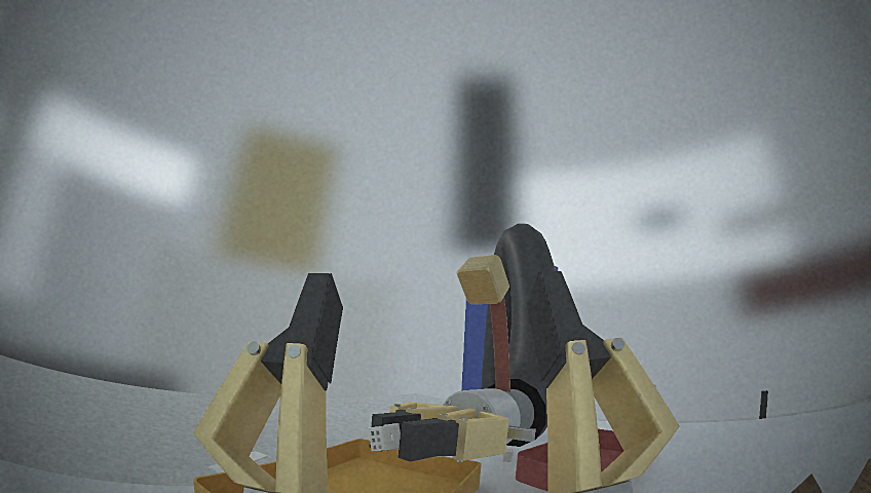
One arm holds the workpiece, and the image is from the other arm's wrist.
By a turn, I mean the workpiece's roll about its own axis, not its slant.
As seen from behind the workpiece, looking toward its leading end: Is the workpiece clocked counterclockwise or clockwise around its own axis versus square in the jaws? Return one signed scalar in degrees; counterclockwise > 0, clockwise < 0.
-19

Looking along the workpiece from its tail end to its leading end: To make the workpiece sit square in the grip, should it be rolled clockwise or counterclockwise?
Counterclockwise

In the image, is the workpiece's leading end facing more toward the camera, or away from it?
Toward
